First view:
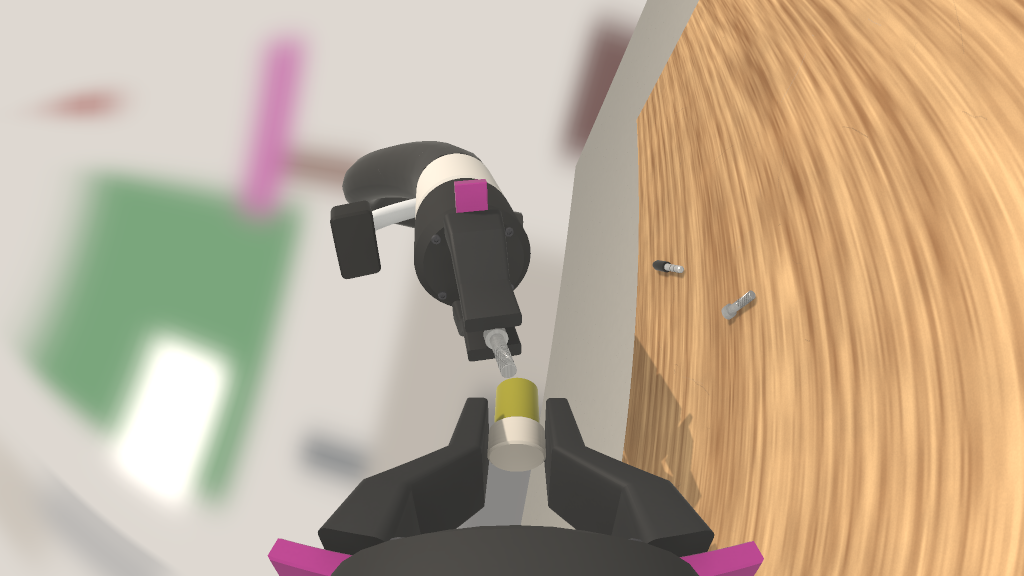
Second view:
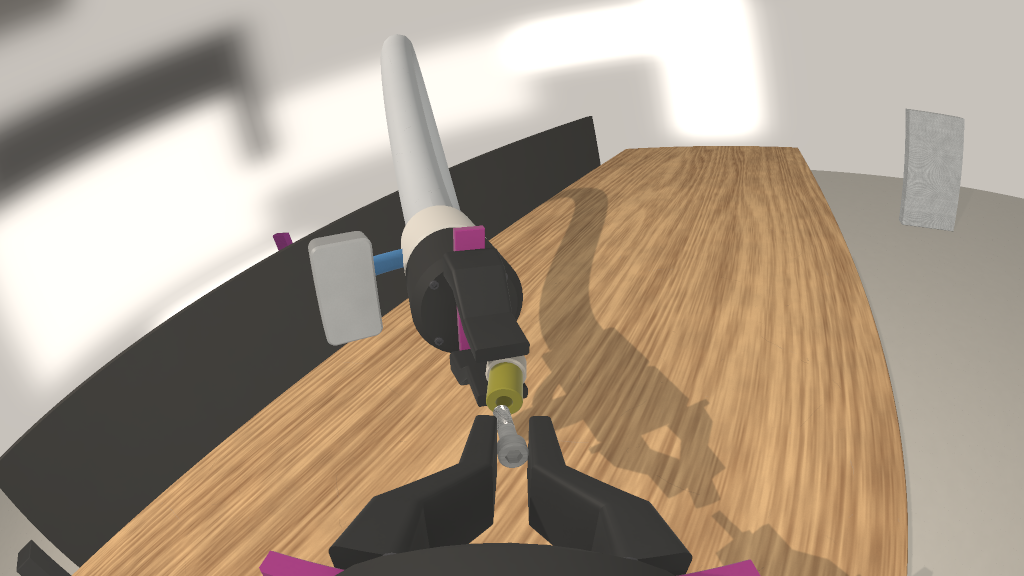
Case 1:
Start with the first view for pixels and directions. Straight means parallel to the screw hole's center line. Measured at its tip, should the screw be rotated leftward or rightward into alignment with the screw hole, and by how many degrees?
Leftward, 13°

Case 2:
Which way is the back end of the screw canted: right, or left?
It's canted left.

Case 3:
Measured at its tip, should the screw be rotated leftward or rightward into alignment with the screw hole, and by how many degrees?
Leftward, 13°

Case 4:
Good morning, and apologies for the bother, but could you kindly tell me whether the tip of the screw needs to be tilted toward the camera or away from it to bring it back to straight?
Away

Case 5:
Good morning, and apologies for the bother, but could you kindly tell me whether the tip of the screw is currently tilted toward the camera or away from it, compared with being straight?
Toward

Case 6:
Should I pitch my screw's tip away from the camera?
Yes.

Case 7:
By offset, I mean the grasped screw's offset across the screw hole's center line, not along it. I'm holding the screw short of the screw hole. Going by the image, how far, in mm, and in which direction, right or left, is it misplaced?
2.9 mm, left

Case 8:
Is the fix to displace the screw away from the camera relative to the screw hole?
Yes

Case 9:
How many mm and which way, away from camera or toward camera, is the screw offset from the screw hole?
0.7 mm toward the camera.
